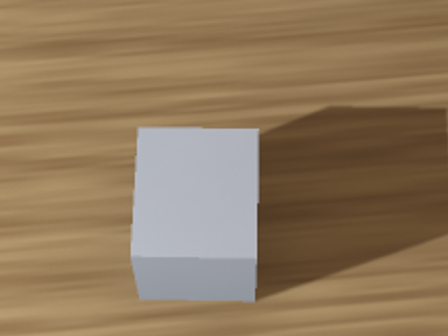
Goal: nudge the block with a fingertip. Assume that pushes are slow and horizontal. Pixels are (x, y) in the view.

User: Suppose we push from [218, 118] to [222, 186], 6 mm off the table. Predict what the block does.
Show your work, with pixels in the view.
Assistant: In the view, it goes mostly down.
The center of mass is at [197, 216]. Projected to the push's height, it's at [198, 231].
The push's line passes right of the center of mass.
Pushing down, right of the center of mass, turns it clockwise.
Answer: It slides, and turns clockwise by about 25° (seen from above).
